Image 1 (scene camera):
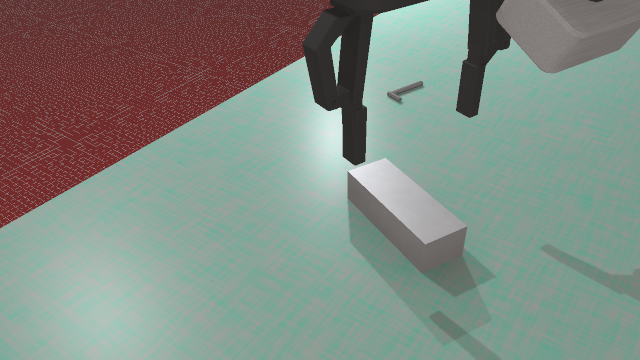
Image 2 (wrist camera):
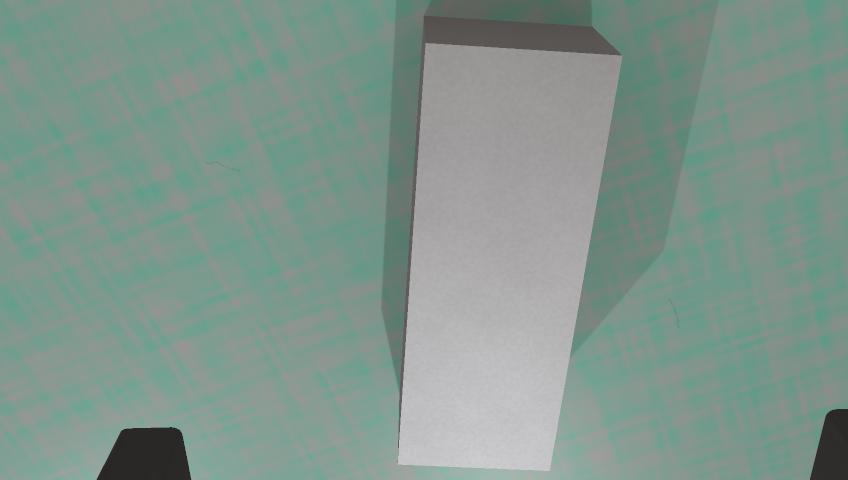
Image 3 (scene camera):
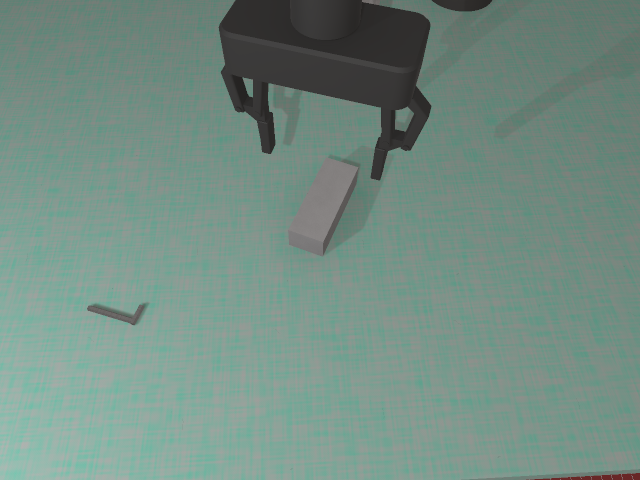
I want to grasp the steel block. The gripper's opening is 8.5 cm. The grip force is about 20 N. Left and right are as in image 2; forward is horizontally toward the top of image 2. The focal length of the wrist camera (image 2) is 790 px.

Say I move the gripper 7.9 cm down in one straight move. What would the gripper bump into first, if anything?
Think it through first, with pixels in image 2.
Path of the gripper's tip: (502, 454) to (466, 214)
Height above the table: 7.3 cm to -0.7 cm
After 7.3 cm, a finger hits the table at (694, 243).
Answer: The table
